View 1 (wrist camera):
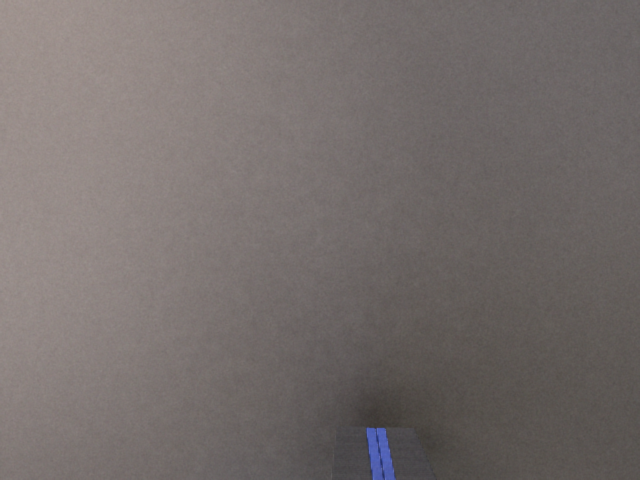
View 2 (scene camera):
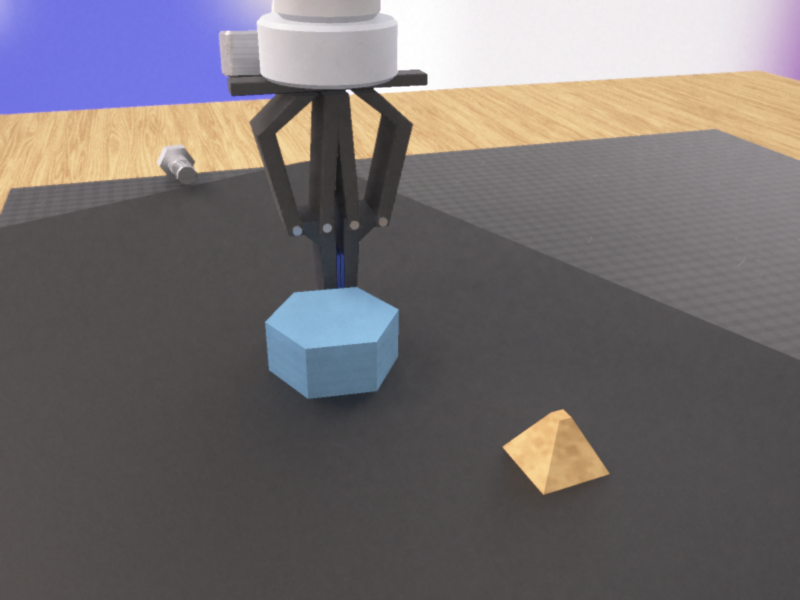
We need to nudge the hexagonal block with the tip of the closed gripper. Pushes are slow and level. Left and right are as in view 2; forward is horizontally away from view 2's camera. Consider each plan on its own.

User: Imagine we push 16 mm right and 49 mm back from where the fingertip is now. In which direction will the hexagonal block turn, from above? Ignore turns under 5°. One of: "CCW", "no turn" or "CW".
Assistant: CW

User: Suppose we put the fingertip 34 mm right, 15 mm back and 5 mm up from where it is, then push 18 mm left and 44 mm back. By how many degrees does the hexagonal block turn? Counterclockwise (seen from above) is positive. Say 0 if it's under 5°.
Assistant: -32

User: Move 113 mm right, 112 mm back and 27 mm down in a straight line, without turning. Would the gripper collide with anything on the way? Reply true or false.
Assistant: true

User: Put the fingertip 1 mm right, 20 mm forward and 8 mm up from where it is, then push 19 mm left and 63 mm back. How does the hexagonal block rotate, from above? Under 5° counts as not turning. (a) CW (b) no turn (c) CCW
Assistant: c

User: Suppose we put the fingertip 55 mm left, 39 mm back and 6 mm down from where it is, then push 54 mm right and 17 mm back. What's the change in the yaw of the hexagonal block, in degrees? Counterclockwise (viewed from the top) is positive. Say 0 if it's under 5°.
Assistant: 32

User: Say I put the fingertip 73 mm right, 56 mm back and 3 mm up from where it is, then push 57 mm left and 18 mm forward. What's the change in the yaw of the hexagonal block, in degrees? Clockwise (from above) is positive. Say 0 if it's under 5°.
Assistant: -28
